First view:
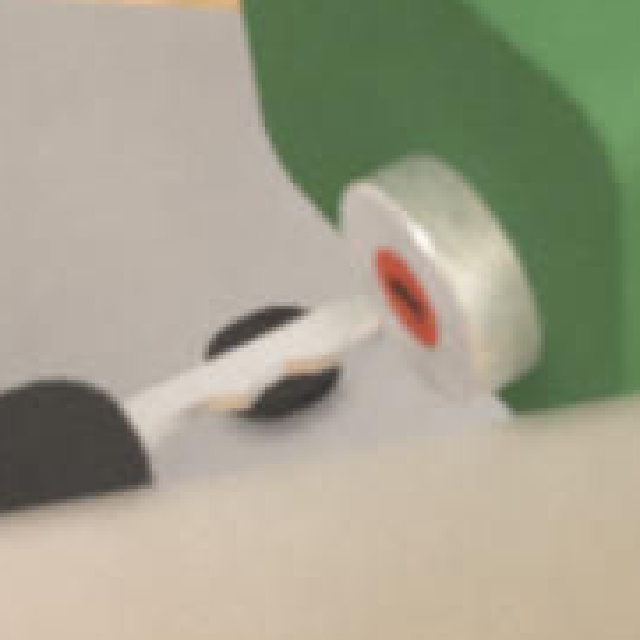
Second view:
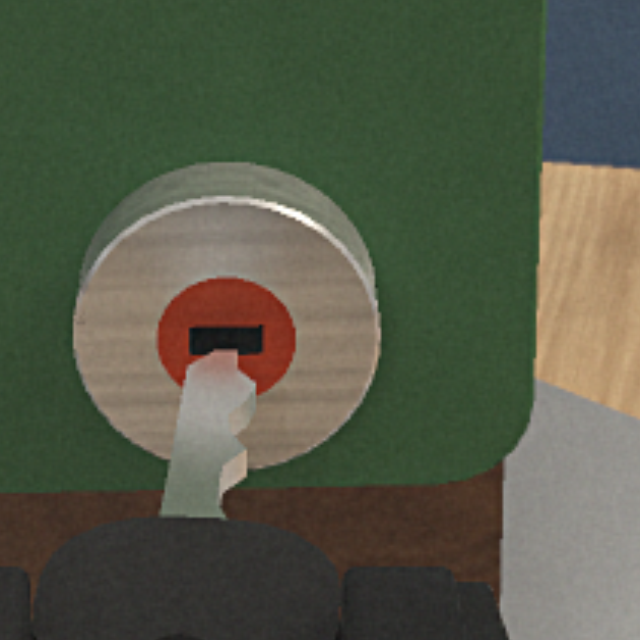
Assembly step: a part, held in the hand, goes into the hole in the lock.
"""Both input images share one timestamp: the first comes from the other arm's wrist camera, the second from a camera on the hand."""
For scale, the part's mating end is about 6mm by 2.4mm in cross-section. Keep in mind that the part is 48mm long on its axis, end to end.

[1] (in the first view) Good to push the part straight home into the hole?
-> No. Swing the part's back end 3 deg down in the image and 2 deg closer to the camera, pivoting on its tip. Turn it 2 deg counterclockwise, as seen from its back end. Then push it straight in.
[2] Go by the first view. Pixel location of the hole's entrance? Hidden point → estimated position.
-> (407, 297)
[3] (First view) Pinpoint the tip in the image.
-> (373, 316)
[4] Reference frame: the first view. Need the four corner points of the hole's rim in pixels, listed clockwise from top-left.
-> (389, 271), (423, 306), (424, 324), (391, 289)
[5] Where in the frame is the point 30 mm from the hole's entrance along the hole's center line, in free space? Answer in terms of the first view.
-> (153, 435)
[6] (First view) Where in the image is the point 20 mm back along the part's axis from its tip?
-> (199, 400)
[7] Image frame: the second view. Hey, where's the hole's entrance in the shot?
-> (226, 340)
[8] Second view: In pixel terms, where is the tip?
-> (226, 363)
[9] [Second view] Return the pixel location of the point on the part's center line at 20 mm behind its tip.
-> (207, 486)
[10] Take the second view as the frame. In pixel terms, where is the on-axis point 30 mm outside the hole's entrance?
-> (221, 528)
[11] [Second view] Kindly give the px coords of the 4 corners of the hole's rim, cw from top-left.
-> (188, 326), (263, 324), (263, 354), (189, 355)
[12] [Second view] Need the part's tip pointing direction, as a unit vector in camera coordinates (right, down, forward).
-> [0.09, -0.42, 0.90]
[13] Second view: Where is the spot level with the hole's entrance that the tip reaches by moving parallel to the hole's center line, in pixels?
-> (226, 340)
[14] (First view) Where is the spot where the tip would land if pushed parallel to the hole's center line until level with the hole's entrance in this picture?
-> (407, 298)
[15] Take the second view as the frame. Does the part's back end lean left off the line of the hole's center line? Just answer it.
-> Yes
